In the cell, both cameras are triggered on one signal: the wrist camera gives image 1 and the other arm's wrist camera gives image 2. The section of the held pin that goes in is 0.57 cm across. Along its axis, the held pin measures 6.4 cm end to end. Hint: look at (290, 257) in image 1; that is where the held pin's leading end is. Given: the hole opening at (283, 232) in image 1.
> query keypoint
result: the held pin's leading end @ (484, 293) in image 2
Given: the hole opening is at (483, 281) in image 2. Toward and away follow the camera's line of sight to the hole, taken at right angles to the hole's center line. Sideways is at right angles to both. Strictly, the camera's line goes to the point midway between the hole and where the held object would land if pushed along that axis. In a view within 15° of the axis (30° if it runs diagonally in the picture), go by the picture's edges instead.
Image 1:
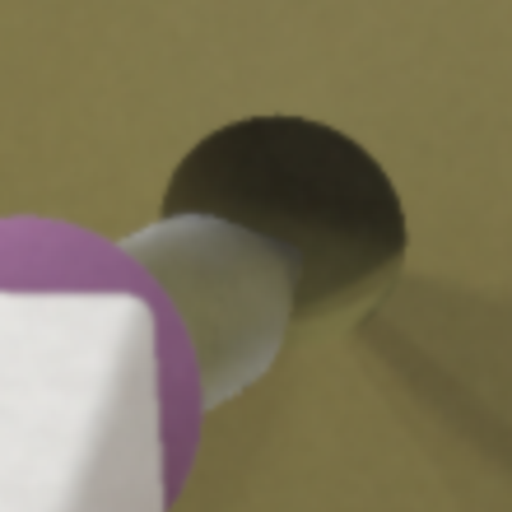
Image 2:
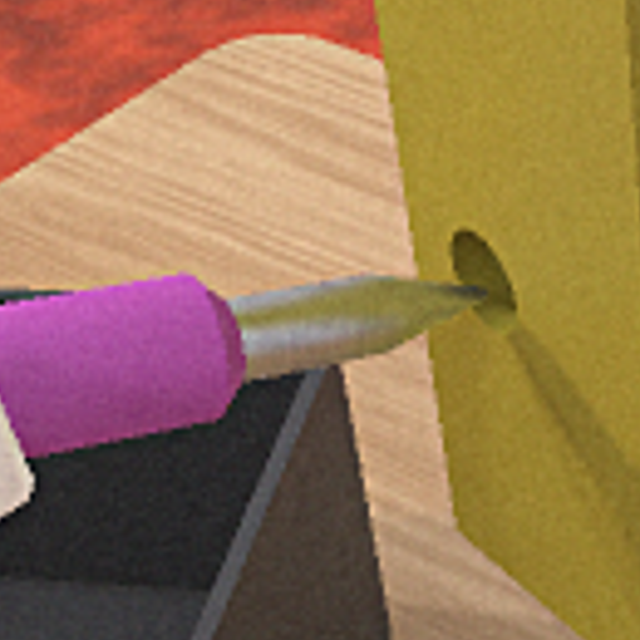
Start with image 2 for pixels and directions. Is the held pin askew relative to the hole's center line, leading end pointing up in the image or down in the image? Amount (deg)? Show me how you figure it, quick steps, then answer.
Leading end at (484, 293)
30 mm back along its center line: (77, 370)
If it were straight, that would be at (115, 471)
The difference has a component of 107.4 px up in the image
At about 15.48 px/mm, that's 107.4 / 15.48 = 6.9 mm
Its back end leans asin(6.9 / 30) = 13° that way, so its leading end points down in the image
Final answer: down, 13°
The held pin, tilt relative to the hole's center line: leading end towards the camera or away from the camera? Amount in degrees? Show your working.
If it were straight, the held pin would be seen about 65° from end-on
It's seen about 65° from end-on
Its back end leans 65 - 65 = 0°
Final answer: 0°
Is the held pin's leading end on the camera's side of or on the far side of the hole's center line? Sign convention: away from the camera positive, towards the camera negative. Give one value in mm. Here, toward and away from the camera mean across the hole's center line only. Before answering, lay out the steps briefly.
Image 2: leading end at (484, 293), hole at (483, 281)
Image 1: leading end at (290, 257), hole at (283, 232)
Let g be the gap along the axis, d the offset away from image 2's camera, and s the offset downward in image 2
s ≈ 0.8 mm
In image 2 it looks 0.3 mm out along the axis: 0.91 g + 0.42 d = 0.3
In image 1 it looks 0.6 mm out along the axis: 0.41 g + 0.84 d + 0.35 s = 0.6
Solving: g = 0.2 mm, d = 0.3 mm
Final answer: 0.3
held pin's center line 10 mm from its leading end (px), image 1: (180, 316)
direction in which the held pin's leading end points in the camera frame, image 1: [0.20, -0.06, 0.98]
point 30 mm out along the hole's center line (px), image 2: (114, 458)
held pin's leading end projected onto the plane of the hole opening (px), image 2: (486, 292)
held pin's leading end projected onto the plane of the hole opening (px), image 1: (292, 255)
